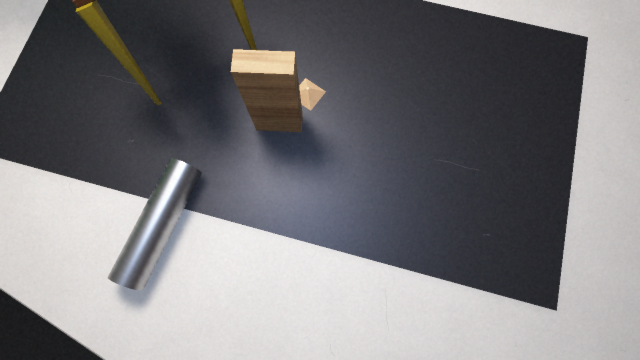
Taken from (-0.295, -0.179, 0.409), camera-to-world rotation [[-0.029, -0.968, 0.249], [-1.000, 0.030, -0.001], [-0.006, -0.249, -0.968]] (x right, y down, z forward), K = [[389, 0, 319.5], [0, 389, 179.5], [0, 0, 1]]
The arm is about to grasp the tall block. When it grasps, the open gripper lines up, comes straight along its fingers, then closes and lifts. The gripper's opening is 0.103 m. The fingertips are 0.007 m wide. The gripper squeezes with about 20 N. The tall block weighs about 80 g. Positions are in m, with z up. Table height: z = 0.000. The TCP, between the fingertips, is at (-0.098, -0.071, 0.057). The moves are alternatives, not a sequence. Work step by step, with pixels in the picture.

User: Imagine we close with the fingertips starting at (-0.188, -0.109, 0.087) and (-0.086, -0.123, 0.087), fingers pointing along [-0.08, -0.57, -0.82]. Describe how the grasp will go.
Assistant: Open fingertips: (238, 155) and (256, 50)
Their height above the table: 0.087 m
Way in: clear.
The fingers overlap it by 0.019 m from their tips.
Width at the pads: 0.023 m
Once gripped, the pads press on it about 10° from head-on.
Weight: about 80 g
Center of mass: (272, 97)
The pads can hold that.
Answer: It's held firmly, and lifts cleanly.

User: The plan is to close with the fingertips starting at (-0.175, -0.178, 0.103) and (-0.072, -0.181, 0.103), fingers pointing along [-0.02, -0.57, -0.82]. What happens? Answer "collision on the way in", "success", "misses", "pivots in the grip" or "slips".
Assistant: Open fingertips: (317, 131) and (317, 24)
Their height above the table: 0.103 m
Way in: clear.
The fingers overlap it by 0.031 m from their tips.
Width at the pads: 0.020 m
Once gripped, the pads press on it head-on.
Weight: about 80 g
Center of mass: (272, 97)
The pads can hold that.
Answer: success

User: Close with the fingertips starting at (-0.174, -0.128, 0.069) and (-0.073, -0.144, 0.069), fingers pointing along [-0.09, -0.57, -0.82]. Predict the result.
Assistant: Open fingertips: (264, 146) and (280, 48)
Their height above the table: 0.069 m
Way in: clear.
The fingers overlap it by 0.052 m from their tips.
Width at the pads: 0.022 m
Once gripped, the pads press on it head-on.
Weight: about 80 g
Center of mass: (272, 97)
The pads can hold that.
Answer: It's held firmly, and lifts cleanly.

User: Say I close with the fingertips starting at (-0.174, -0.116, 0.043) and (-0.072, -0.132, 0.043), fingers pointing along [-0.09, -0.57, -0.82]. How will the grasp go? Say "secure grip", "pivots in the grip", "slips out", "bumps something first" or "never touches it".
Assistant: Open fingertips: (255, 154) and (271, 62)
Their height above the table: 0.043 m
Way in: clear.
The fingers overlap it by 0.030 m from their tips.
Width at the pads: 0.021 m
Once gripped, the pads press on it head-on.
Weight: about 80 g
Center of mass: (272, 97)
The pads can hold that.
Answer: secure grip
